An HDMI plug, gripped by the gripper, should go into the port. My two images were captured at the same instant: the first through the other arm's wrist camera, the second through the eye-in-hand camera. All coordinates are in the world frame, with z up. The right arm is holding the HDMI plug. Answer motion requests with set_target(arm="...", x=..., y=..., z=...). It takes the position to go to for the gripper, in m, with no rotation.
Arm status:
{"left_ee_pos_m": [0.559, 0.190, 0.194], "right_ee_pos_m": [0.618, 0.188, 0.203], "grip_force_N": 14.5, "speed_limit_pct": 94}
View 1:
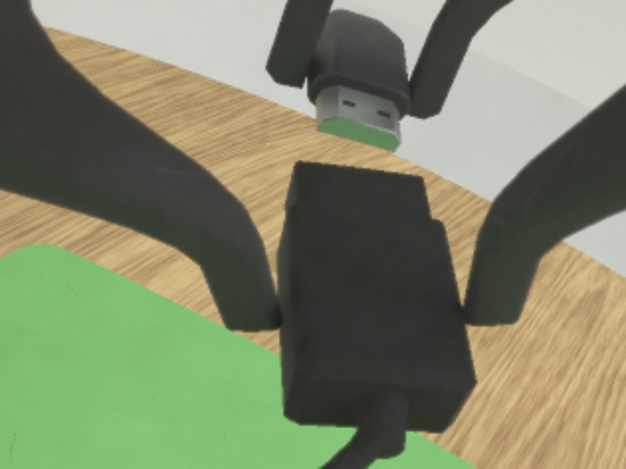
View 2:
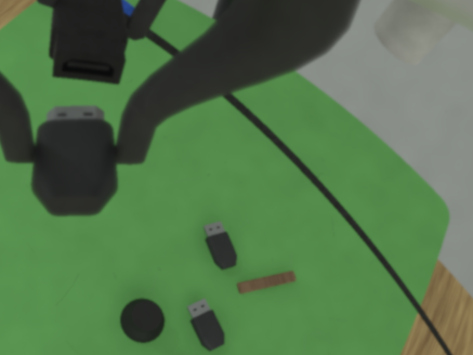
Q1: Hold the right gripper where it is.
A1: set_target(arm="right", x=0.618, y=0.188, z=0.203)
